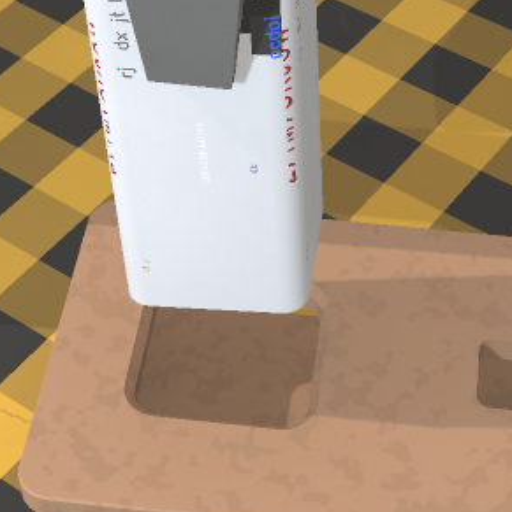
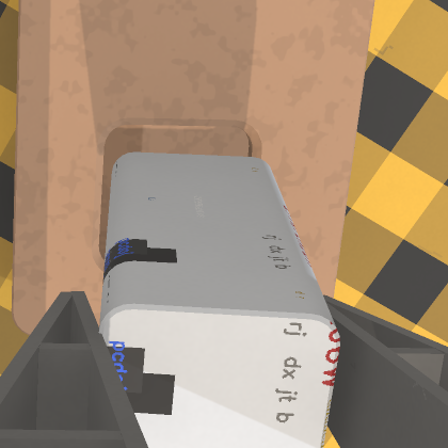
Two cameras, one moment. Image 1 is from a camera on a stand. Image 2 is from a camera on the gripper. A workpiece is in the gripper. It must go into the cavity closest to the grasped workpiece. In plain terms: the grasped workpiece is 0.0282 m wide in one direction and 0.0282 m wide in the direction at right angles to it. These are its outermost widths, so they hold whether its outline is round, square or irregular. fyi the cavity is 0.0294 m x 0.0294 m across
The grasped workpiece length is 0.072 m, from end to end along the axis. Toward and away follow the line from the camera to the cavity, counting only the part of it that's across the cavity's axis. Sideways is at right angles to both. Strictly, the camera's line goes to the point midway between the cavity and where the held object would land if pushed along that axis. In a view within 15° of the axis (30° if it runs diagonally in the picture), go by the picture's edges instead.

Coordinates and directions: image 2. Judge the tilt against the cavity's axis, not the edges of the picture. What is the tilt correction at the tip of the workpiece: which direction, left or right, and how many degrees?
Left, 7°

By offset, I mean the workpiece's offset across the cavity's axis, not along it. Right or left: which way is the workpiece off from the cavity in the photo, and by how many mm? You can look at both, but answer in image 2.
Left, 0.8 mm

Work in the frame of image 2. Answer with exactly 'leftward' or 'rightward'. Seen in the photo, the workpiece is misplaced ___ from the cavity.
leftward
